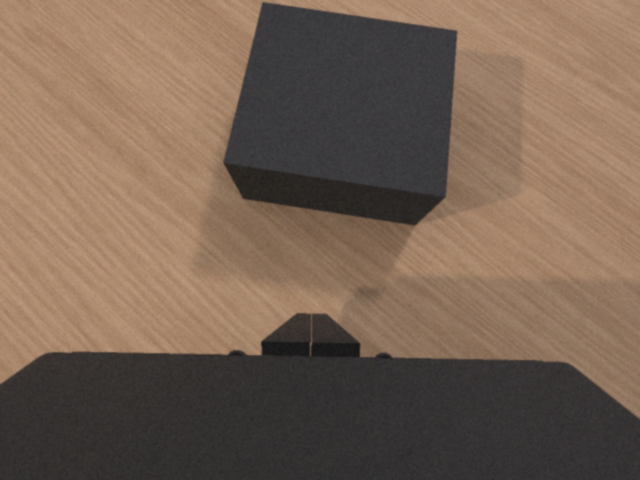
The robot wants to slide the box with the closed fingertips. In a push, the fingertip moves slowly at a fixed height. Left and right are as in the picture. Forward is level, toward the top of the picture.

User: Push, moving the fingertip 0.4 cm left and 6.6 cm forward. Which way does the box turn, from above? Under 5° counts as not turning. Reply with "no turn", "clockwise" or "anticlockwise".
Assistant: clockwise

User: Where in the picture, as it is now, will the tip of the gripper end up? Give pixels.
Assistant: (303, 159)

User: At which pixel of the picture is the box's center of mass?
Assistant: (343, 120)
